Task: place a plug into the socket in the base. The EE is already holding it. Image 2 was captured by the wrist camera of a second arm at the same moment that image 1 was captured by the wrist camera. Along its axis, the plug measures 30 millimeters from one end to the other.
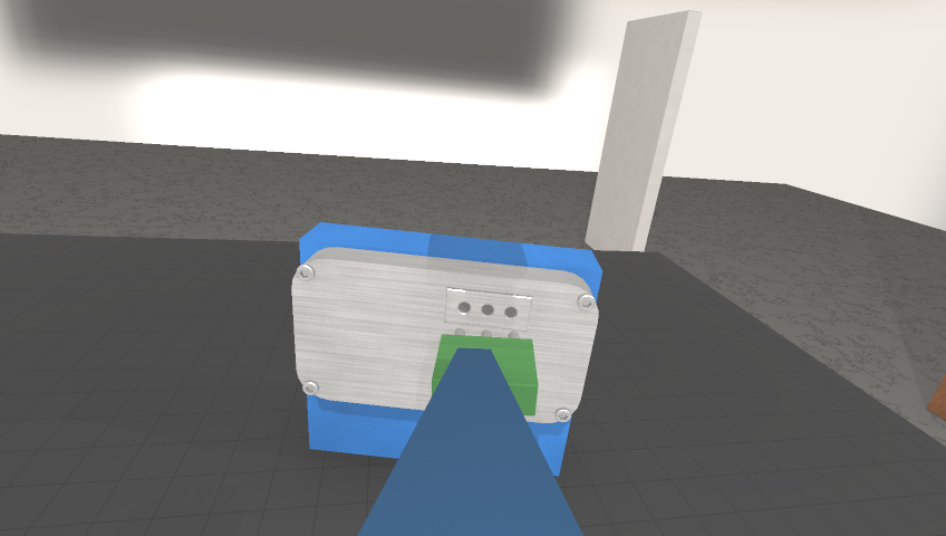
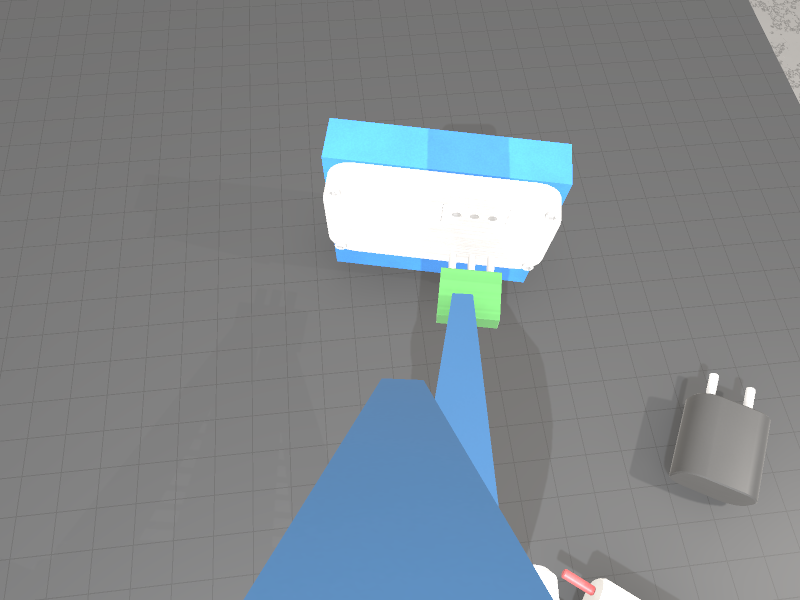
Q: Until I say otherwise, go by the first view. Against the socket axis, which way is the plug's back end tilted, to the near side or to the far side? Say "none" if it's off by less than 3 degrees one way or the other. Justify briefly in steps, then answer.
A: If it were straight, the plug would be seen about 30° from end-on
It's seen about 30° from end-on
Its back end leans 30 - 30 = 0°
Answer: none
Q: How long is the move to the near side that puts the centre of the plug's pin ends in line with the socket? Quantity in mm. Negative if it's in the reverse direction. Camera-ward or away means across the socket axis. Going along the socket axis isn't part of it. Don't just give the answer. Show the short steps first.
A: The first view: tip at (486, 334), socket at (487, 310)
The second view: tip at (472, 256), socket at (474, 217)
Let g be the gap along the axis, d the offset away from the first view's camera, and s the offset to the right in the first view
s ≈ 0.1 mm
In the first view it looks 7.0 mm out along the axis: 0.46 g + 0.89 d = 7.0
In the second view it looks 16.1 mm out along the axis: 0.84 g + 0.54 d + 0.02 s = 16.1
Solving: g = 21.1 mm, d = -3.1 mm
Answer: -3.1
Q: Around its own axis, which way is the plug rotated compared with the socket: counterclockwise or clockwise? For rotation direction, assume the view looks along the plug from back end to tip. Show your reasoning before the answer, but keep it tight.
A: Across its tip, its midline runs from (455, 332) to (518, 336)
Matched to the socket, that would run from (455, 330) to (518, 337)
So it's rolled about 3° counterclockwise
Answer: counterclockwise
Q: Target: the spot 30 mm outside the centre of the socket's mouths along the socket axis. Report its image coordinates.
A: (485, 359)
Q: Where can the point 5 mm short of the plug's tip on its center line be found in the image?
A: (486, 342)
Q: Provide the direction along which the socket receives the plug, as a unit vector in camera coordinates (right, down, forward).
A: [0.05, -0.37, 0.93]
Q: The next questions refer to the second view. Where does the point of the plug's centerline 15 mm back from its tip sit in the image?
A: (469, 287)
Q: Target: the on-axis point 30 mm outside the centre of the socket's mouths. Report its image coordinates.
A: (470, 277)
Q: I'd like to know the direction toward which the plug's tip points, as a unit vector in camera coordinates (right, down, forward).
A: [0.11, -0.91, 0.41]
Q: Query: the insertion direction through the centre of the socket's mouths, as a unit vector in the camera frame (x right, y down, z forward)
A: [0.11, -0.91, 0.41]
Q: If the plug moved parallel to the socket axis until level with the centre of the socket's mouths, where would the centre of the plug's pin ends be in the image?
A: (475, 213)
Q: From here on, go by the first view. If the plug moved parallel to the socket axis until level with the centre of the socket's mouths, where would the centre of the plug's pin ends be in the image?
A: (488, 302)
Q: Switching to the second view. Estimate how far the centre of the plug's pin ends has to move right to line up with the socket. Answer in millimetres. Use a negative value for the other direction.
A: -0.2
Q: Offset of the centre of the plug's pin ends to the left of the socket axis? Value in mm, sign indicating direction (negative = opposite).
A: -0.2
